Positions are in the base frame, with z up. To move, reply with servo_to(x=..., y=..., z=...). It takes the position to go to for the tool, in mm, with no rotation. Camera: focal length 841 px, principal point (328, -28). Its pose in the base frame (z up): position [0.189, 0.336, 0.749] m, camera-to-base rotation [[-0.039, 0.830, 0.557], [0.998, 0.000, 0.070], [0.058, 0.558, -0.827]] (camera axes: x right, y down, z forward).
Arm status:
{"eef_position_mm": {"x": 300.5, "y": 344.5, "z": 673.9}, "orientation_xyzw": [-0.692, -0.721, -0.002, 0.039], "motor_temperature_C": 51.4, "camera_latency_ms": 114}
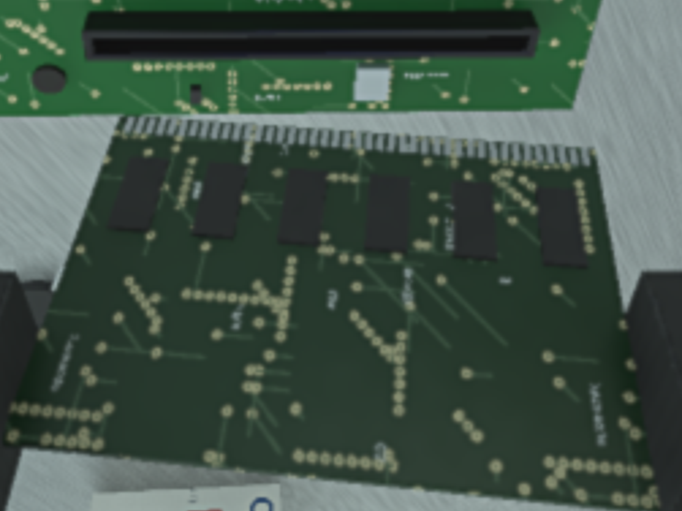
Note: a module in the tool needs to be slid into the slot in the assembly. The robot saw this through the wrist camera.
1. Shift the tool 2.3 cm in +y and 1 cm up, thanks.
servo_to(x=300.5, y=367.5, z=683.9)
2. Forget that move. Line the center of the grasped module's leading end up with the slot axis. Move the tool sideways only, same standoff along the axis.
servo_to(x=298.7, y=338.6, z=673.9)
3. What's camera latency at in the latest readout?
114 ms
